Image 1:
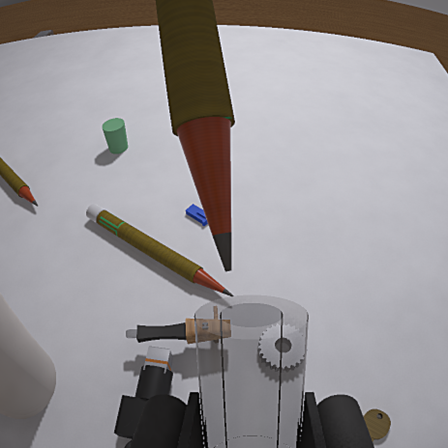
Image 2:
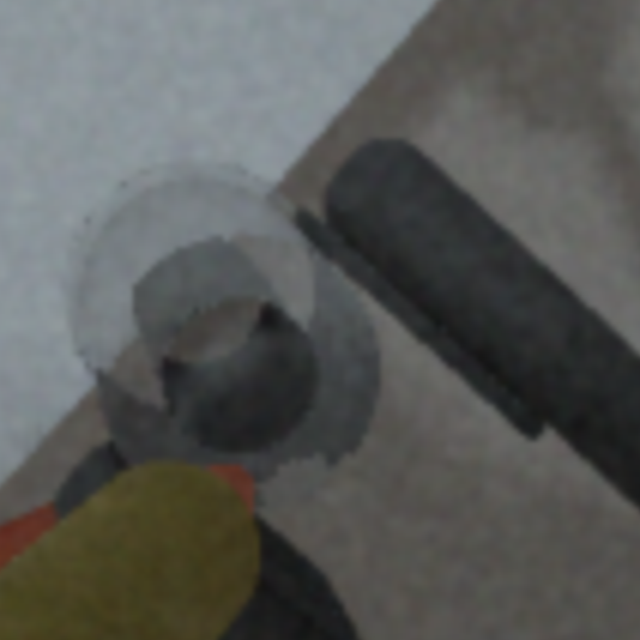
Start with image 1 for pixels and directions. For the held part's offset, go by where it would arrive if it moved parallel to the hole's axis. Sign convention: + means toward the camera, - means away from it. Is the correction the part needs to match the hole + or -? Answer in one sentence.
The correction is -.
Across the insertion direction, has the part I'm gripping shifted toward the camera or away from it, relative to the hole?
It has shifted toward the camera.
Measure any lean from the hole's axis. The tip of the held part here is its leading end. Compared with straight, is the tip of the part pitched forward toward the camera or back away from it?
The tip is pitched forward toward the camera.
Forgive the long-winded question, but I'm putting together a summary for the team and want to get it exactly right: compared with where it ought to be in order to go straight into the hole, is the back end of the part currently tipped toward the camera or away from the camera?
Away
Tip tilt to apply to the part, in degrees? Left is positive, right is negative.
+9°
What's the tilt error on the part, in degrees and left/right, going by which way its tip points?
9° right
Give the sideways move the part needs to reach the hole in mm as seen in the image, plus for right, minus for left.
+4.5 mm
